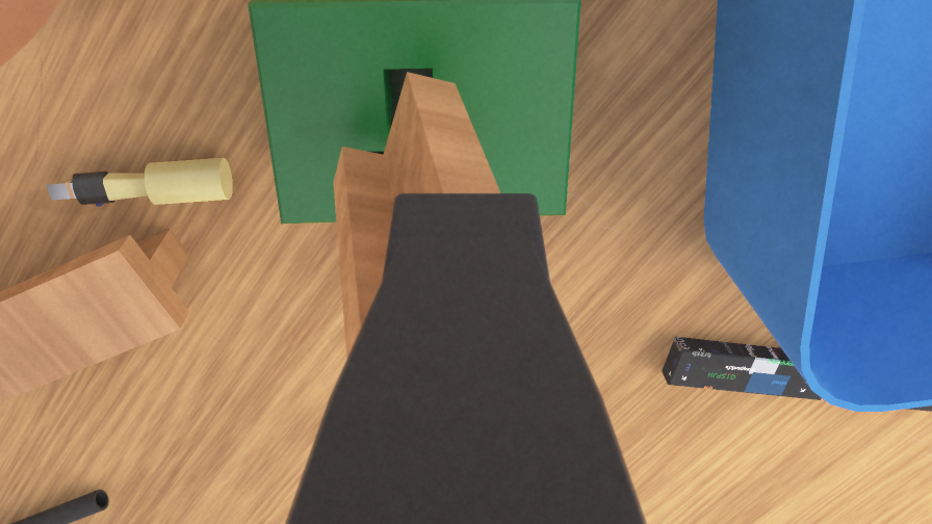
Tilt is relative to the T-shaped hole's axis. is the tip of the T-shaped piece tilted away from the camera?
no

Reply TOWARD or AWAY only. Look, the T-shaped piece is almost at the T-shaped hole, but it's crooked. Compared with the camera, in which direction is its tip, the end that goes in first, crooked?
TOWARD

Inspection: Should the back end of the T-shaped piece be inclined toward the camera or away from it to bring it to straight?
The back end should be inclined 7° toward the camera.

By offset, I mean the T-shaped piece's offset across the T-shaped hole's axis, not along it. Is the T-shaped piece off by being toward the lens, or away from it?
Toward the lens, 3.6 mm.

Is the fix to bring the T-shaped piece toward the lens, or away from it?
Away from the lens, 3.6 mm.

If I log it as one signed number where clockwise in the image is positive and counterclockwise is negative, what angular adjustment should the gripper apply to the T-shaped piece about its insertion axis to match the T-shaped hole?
-18°

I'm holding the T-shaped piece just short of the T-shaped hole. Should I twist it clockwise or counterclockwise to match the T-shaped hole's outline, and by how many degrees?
Counterclockwise, 18 degrees.

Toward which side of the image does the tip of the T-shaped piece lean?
Left
